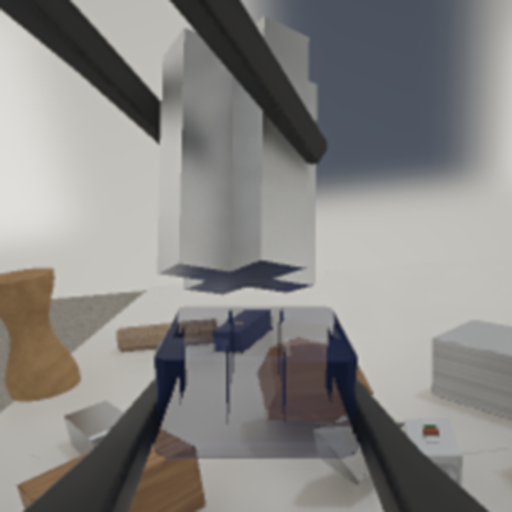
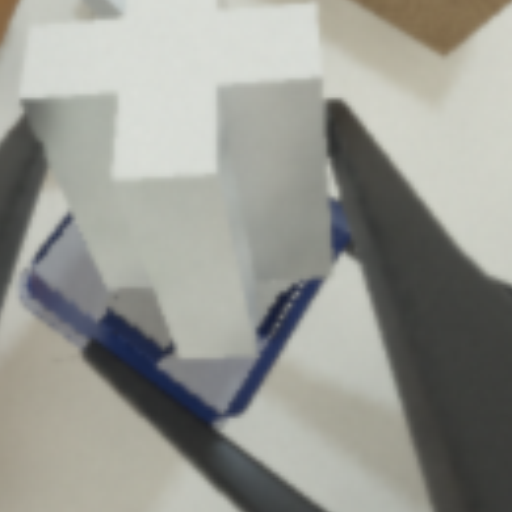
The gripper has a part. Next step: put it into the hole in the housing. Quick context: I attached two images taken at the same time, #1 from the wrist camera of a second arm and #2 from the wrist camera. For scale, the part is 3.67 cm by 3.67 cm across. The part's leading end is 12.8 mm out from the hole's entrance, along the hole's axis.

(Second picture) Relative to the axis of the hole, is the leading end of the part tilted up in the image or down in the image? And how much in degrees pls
14.3° down
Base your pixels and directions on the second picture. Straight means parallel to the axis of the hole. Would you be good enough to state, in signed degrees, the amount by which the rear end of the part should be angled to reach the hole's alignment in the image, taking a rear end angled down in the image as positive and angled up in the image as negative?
+14.3°
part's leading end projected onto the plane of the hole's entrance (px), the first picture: (239, 331)
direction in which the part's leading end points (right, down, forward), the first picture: [-0.01, 1.00, -0.07]
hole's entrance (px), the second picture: (202, 241)
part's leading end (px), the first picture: (239, 280)
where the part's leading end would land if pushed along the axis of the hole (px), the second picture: (201, 267)
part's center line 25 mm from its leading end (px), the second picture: (198, 168)
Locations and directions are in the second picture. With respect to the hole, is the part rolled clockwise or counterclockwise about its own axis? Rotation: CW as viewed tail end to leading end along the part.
counterclockwise
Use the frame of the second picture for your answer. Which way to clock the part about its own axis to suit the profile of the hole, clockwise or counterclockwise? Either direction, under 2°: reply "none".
clockwise
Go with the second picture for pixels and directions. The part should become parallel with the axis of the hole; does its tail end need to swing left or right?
right
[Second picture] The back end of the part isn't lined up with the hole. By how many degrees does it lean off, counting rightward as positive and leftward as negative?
-19.9°
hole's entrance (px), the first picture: (255, 328)
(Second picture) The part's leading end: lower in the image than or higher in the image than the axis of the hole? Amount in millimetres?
4.7 mm lower
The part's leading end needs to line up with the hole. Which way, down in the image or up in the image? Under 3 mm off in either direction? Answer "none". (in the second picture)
up
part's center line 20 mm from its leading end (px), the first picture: (240, 198)
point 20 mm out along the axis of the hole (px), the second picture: (230, 210)
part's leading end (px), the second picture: (218, 250)
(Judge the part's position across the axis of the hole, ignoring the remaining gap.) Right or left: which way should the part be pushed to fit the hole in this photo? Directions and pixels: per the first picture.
It should be pushed to the right.
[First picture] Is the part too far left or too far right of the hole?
left
